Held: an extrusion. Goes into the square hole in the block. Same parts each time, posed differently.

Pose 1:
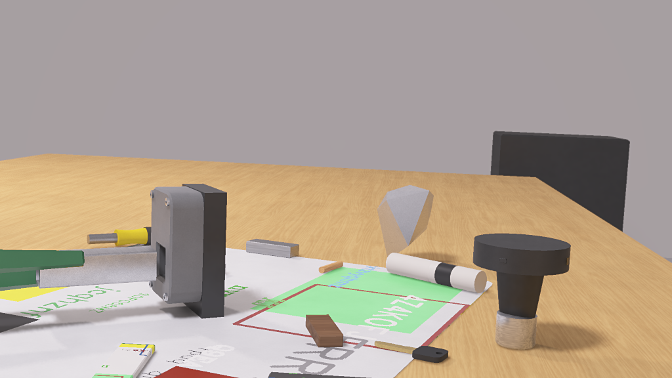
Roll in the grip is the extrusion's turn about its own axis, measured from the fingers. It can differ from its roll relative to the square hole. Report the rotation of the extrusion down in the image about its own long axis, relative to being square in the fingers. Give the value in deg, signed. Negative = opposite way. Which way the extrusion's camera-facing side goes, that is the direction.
29
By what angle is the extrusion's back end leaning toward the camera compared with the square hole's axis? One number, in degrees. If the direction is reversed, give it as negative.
0
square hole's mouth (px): [160, 262]
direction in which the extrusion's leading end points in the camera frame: [0.89, -0.02, 0.45]
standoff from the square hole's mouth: 5.2 mm

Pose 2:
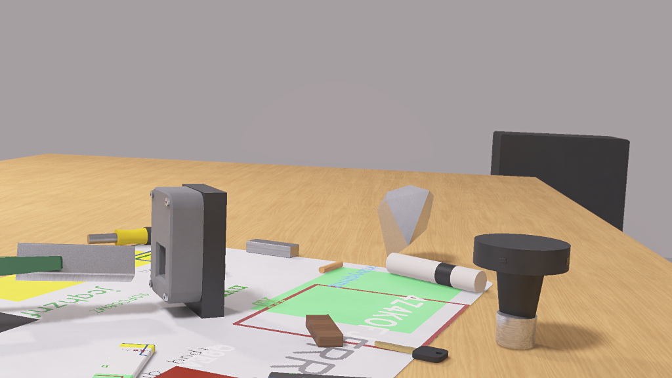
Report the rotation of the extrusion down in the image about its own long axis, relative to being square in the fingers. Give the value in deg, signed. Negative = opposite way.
-16
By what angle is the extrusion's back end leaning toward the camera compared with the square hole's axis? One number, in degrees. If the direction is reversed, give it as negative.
-5
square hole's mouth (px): [160, 262]
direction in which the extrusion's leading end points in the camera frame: [0.93, 0.06, 0.37]
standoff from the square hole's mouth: 16.6 mm

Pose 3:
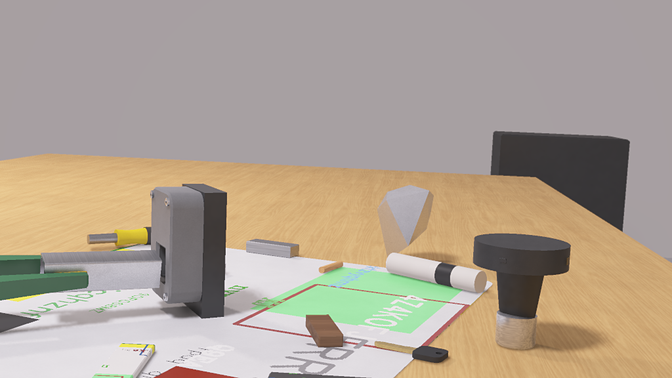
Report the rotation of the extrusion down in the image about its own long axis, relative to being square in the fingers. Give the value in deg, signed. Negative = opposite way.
0
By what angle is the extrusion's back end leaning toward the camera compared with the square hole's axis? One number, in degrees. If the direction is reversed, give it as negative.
0
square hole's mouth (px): [160, 262]
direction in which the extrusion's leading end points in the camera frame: [0.89, 0.01, 0.45]
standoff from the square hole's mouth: 2.9 mm

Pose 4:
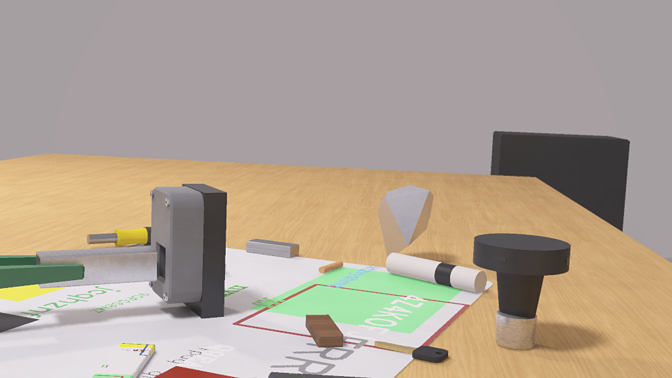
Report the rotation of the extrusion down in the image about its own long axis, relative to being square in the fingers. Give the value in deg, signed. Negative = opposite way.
0
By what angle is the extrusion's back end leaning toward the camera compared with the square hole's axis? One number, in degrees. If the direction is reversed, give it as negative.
0
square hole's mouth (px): [160, 262]
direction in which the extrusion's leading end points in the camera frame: [0.89, -0.01, 0.45]
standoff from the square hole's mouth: 5.0 mm

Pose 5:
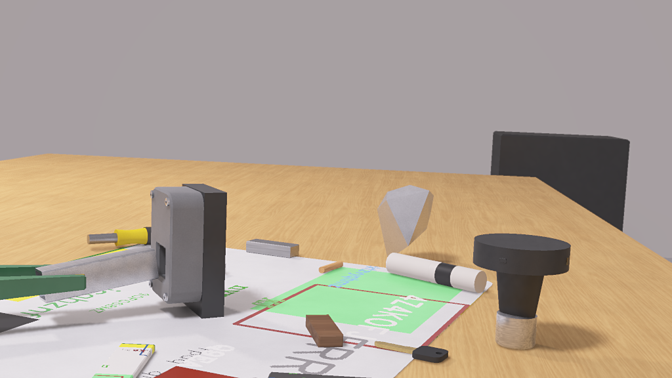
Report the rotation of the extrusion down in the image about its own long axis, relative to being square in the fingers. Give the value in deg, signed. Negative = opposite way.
-4
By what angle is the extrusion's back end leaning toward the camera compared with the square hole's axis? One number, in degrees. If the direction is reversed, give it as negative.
4
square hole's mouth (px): [160, 262]
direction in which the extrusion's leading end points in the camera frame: [0.84, -0.15, 0.52]
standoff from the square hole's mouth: 5.0 mm
